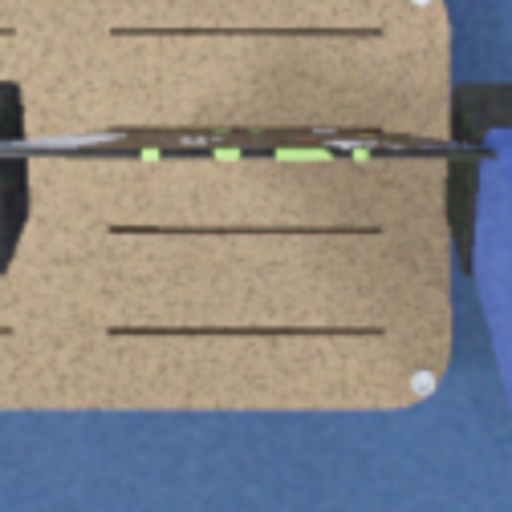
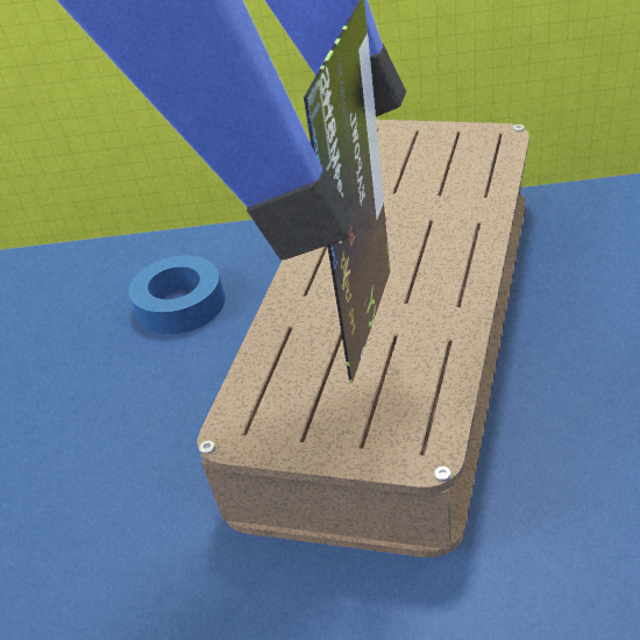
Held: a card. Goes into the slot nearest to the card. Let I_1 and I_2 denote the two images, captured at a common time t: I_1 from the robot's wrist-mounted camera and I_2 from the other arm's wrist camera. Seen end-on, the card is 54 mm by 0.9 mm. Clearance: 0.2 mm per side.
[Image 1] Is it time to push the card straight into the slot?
Yes. It's lined up and straight, so guide it straight in.
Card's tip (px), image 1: [244, 134]
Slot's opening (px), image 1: [246, 130]
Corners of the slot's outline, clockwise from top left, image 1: [114, 126], [378, 127], [378, 134], [114, 133]
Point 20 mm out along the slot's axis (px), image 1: [244, 132]
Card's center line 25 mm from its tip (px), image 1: [241, 138]
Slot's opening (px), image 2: [379, 388]
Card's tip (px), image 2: [371, 324]
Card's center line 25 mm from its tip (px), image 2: [363, 257]
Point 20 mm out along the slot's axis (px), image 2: [374, 343]
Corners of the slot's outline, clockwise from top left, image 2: [393, 337], [397, 337], [363, 445], [359, 445]
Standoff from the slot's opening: 27.9 mm
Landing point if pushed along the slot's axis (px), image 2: [379, 388]
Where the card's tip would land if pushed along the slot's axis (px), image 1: [246, 131]
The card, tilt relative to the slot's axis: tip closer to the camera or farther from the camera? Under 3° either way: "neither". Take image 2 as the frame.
neither
